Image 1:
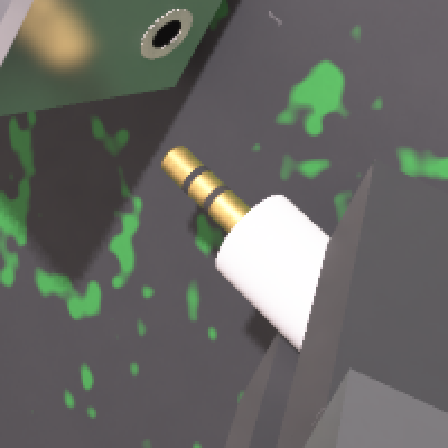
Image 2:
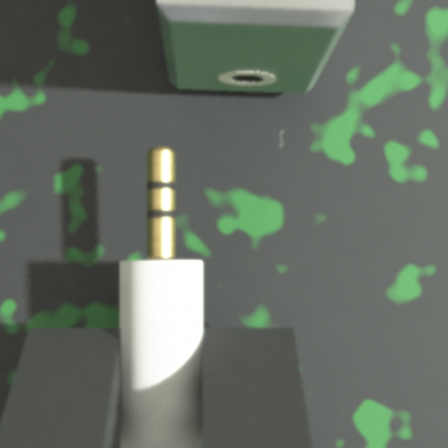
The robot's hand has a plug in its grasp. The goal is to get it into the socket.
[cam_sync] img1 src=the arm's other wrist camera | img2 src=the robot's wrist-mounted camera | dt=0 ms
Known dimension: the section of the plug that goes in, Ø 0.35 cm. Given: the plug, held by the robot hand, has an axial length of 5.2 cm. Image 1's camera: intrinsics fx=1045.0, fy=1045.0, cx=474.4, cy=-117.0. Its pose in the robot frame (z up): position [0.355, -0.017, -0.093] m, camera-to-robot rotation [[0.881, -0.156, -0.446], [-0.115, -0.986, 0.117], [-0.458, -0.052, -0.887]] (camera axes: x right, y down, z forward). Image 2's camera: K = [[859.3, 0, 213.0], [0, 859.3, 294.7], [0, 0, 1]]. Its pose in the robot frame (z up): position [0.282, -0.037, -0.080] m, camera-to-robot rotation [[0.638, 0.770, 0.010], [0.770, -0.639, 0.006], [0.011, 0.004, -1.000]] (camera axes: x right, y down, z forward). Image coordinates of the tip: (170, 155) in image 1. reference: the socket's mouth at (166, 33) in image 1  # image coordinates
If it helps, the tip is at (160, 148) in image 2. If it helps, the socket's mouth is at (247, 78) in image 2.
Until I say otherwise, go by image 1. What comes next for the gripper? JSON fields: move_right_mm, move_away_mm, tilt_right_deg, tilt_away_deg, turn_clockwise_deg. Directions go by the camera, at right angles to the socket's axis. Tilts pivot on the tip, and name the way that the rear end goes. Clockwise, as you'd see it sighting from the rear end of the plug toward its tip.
{"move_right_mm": 9.2, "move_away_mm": -5.2, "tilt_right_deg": -2, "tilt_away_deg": 0, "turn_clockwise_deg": 0}
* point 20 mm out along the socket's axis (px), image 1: (278, 142)
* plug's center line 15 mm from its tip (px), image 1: (258, 239)
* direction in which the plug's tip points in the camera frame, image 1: [-0.76, -0.51, 0.40]
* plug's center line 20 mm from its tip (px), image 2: (161, 309)
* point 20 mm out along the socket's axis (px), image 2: (241, 238)
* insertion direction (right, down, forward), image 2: [0.03, -1.00, 0.00]
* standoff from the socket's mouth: 9.3 mm
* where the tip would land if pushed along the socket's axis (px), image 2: (163, 73)
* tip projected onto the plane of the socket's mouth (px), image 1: (123, 105)
